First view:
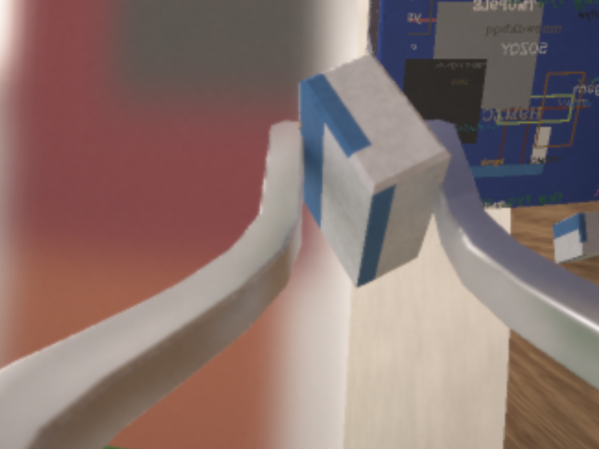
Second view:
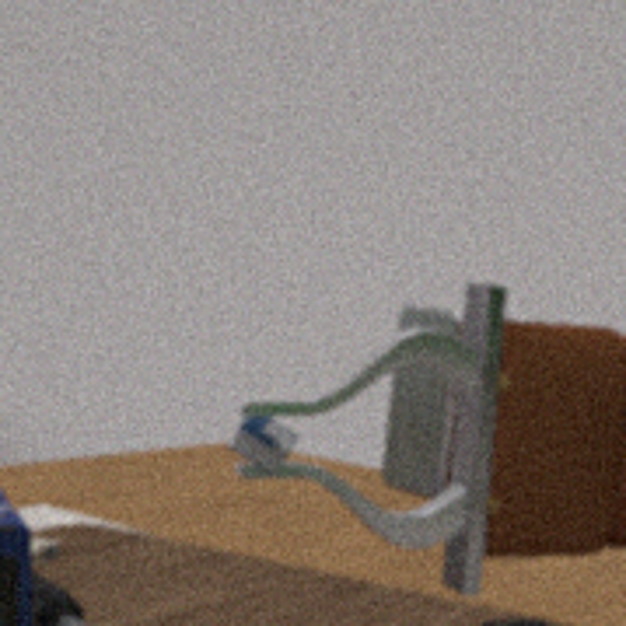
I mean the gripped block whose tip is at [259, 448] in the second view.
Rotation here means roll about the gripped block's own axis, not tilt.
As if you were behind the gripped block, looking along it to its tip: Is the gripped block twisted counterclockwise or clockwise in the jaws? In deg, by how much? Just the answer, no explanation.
28° counterclockwise
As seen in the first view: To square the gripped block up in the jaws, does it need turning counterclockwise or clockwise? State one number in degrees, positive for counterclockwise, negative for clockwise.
-28
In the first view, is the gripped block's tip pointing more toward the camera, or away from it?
Away
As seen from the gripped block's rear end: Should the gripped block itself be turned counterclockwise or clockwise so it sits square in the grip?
Clockwise
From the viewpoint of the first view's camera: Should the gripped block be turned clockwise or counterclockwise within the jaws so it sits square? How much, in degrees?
28° clockwise
